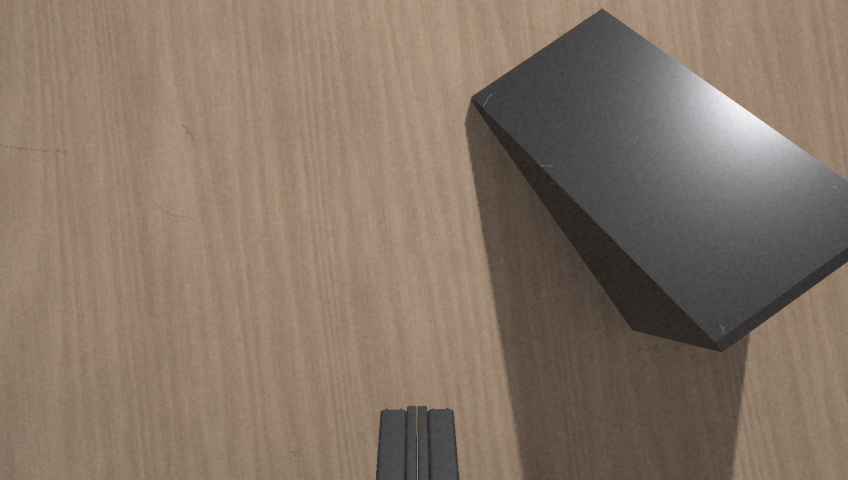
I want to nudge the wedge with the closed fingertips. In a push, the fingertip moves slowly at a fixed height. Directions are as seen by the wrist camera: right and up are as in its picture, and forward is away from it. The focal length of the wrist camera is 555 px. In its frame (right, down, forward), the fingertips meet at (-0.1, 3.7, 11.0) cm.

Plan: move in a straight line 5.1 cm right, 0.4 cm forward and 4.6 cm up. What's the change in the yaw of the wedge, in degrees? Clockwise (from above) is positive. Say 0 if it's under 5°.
0
